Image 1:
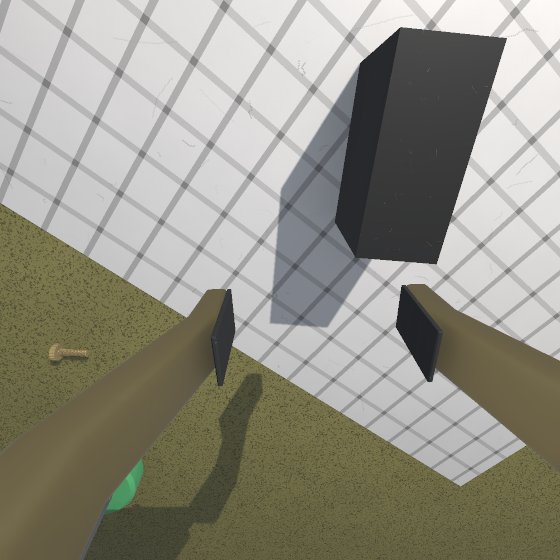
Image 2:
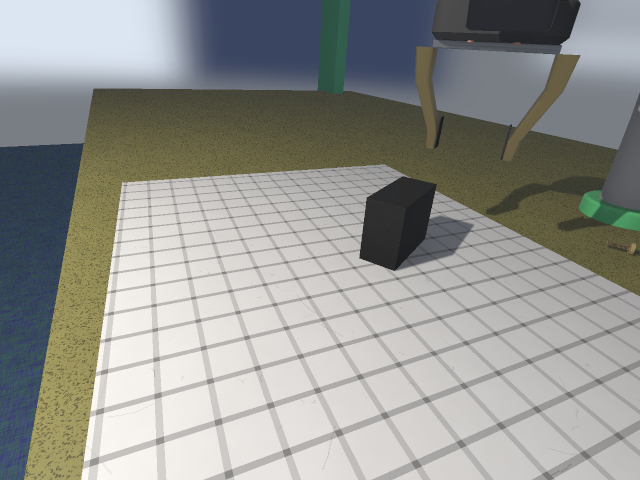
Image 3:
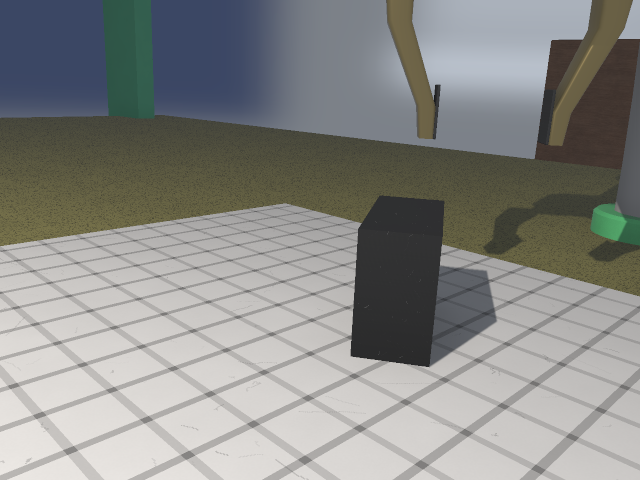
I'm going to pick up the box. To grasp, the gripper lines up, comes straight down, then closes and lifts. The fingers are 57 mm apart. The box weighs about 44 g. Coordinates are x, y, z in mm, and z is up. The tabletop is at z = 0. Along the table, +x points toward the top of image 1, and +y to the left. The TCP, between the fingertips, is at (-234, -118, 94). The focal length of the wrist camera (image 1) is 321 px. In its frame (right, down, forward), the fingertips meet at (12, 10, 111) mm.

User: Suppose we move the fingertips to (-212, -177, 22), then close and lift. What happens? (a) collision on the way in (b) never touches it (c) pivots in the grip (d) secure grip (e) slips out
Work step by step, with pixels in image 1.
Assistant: Open fingertips: (363, 204) and (473, 201)
Their height above the table: 22 mm
Way in: a finger hits the box at (379, 241).
Answer: a

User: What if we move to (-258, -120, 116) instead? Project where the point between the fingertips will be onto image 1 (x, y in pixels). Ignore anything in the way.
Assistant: (325, 410)

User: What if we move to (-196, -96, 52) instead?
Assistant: (257, 178)

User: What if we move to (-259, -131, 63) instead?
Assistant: (335, 322)

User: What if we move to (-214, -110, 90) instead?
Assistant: (293, 250)

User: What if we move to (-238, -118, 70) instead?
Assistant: (309, 289)

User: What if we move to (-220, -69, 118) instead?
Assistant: (140, 309)

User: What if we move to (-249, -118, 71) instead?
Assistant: (308, 313)

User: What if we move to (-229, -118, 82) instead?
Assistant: (313, 282)
